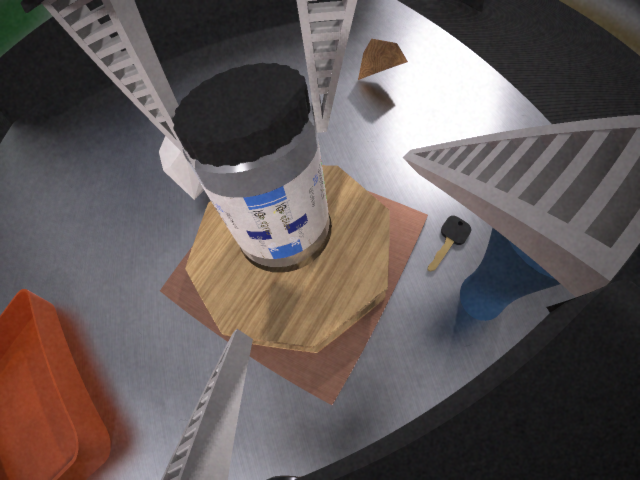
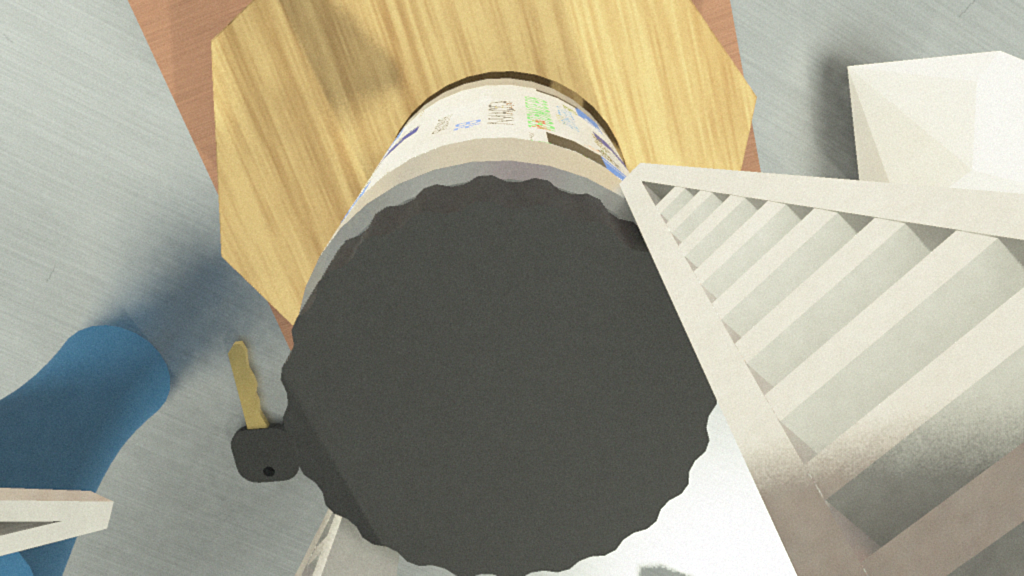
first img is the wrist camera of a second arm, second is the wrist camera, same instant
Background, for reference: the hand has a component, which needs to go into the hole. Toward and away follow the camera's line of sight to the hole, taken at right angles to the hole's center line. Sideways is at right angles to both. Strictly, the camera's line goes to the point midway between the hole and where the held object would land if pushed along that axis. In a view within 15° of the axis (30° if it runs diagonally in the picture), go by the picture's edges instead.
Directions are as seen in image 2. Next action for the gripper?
It's lined up and straight, so push it straight in.

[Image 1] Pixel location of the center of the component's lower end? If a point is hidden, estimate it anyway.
x=282, y=225

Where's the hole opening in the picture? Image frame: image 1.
x=283, y=228

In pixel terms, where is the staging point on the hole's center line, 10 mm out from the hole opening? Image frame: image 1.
x=280, y=220

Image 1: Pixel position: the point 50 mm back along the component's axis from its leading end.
x=263, y=172

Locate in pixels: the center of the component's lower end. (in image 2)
x=502, y=201

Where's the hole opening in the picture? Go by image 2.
x=505, y=197

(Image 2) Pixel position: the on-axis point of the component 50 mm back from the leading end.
x=501, y=277

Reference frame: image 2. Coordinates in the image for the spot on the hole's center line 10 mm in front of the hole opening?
x=505, y=209

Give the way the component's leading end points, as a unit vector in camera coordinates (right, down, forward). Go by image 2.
[-0.01, -0.39, 0.92]

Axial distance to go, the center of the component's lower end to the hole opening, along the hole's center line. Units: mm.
4.8 mm

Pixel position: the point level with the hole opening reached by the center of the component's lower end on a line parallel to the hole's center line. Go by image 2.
x=503, y=196

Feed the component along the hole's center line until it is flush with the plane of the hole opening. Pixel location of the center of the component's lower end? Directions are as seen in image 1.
x=284, y=229
